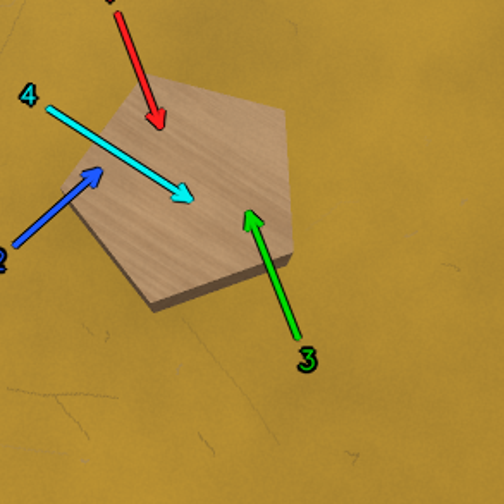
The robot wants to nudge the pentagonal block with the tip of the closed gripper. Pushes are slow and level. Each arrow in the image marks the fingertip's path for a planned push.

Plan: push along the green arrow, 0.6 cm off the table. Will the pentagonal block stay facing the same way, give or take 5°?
No.
